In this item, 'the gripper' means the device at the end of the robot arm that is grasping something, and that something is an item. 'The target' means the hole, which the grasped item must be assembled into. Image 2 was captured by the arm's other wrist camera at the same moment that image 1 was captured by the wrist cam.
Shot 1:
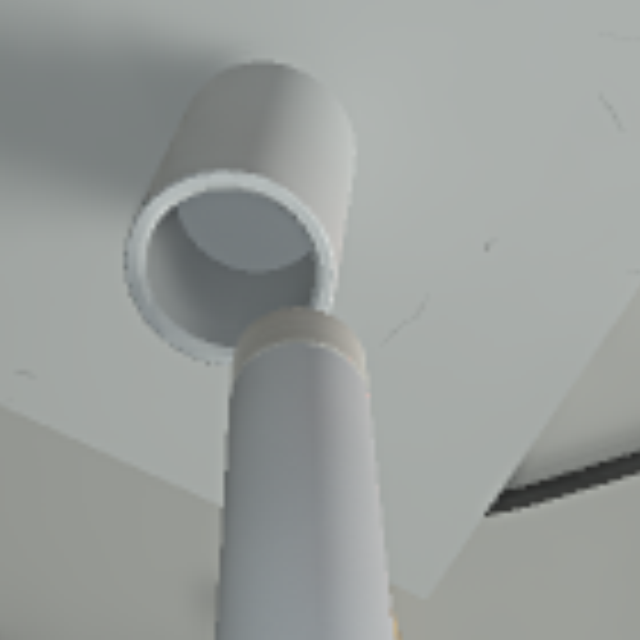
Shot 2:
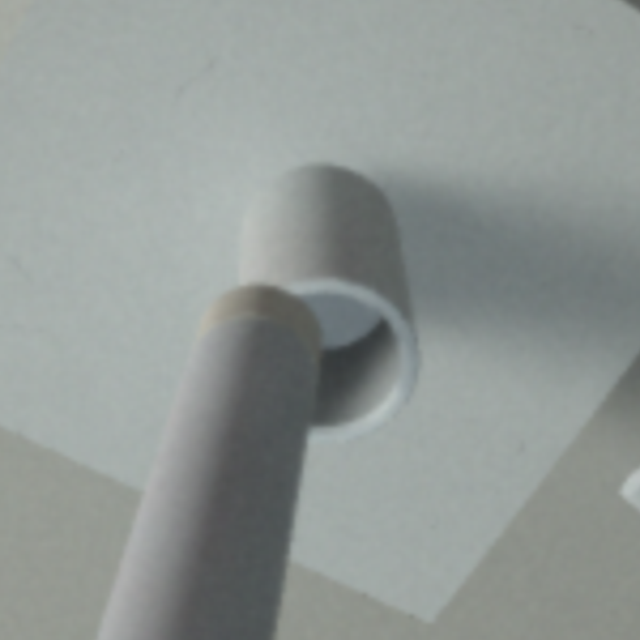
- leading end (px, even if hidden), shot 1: (299, 365)
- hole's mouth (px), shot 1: (230, 273)
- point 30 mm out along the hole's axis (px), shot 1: (197, 378)
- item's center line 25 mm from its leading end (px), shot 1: (301, 462)
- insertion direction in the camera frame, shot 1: [0.00, -0.54, 0.84]
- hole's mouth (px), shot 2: (326, 364)
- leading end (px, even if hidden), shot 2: (261, 337)
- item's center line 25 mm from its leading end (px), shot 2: (239, 427)
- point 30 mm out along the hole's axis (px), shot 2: (331, 472)
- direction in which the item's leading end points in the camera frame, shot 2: [0.09, -0.54, 0.84]
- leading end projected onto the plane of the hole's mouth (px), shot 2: (262, 309)
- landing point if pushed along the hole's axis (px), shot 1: (304, 335)

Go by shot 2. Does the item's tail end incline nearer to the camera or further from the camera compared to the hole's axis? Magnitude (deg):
0 degrees

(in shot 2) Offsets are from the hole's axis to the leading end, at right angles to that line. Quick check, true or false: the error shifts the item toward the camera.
True

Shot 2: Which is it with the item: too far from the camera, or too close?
Too close to the camera, 9.0 mm.

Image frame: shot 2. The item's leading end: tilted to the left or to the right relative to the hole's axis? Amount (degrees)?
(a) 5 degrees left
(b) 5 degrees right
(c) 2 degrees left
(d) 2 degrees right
b

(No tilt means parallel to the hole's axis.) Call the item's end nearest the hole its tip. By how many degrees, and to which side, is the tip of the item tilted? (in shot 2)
5° to the right

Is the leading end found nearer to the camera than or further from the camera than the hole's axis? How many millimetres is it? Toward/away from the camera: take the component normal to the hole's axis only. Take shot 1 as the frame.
6.0 mm further

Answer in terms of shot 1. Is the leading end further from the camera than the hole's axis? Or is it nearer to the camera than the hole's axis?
further
